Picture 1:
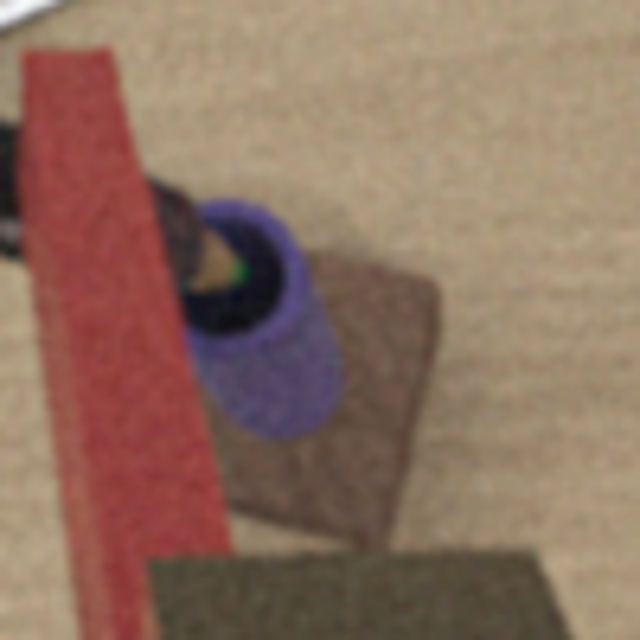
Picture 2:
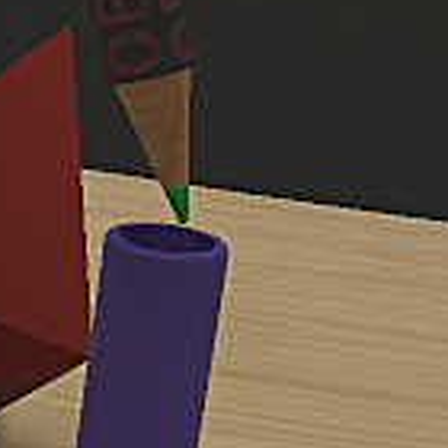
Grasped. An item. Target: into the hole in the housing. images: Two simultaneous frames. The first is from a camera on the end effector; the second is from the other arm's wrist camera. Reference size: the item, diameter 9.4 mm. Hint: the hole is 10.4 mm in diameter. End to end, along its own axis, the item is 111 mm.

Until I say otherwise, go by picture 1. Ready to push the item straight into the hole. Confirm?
Not yet. Swing the item's back end 19° to the right, pivoting on its bottom. Move the item 1.5 mm to the left. Then guide it straight in.
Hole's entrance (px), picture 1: (223, 276)
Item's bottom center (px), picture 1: (240, 274)
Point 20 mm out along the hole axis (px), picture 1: (198, 229)
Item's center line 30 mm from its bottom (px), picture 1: (65, 211)
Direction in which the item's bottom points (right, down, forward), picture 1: [0.56, 0.22, 0.80]
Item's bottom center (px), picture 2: (183, 222)
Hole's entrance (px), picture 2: (167, 238)
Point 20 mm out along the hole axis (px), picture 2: (191, 50)
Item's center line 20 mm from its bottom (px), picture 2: (142, 35)
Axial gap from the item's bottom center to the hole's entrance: 2.0 mm
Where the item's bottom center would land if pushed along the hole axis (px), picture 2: (180, 241)
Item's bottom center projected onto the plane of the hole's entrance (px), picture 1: (242, 278)
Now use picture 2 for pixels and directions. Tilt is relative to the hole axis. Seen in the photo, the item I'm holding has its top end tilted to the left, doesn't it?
Yes
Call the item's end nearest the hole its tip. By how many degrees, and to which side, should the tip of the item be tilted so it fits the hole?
19° to the left
